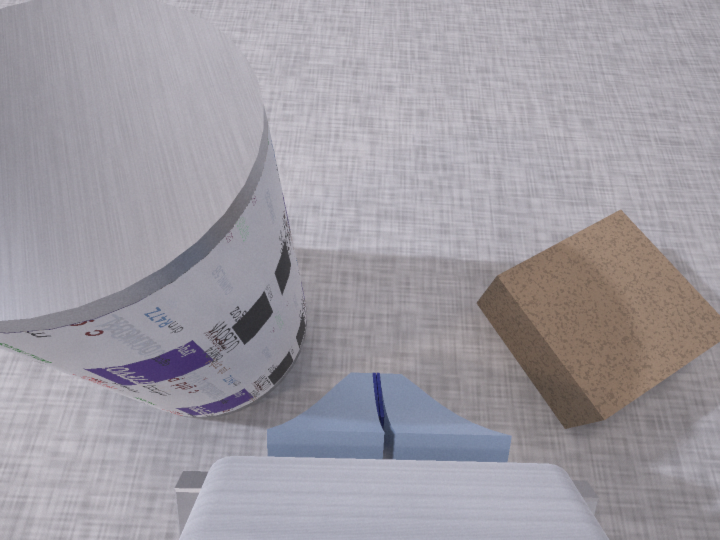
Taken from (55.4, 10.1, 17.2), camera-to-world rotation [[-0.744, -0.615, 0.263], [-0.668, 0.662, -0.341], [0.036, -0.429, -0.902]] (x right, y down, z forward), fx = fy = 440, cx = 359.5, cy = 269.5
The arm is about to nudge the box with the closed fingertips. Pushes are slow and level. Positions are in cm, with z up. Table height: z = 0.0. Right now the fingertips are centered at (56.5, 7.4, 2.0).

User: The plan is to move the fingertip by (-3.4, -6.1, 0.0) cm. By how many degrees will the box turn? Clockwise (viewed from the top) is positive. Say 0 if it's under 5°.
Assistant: 0

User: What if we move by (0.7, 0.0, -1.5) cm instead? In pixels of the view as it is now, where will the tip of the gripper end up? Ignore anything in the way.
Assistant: (357, 382)
